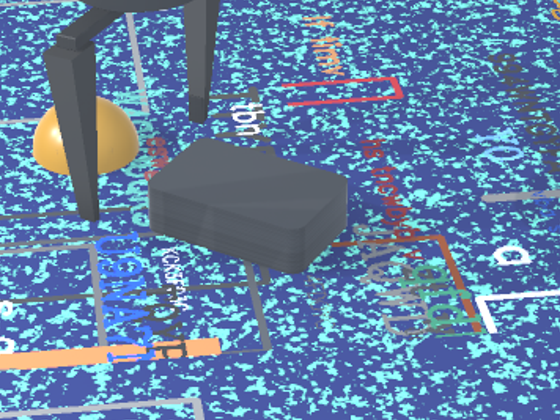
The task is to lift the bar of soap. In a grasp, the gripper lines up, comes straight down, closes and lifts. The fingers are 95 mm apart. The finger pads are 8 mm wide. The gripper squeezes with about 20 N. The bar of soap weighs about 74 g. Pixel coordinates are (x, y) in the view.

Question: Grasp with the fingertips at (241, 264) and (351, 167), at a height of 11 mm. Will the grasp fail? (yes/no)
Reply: no
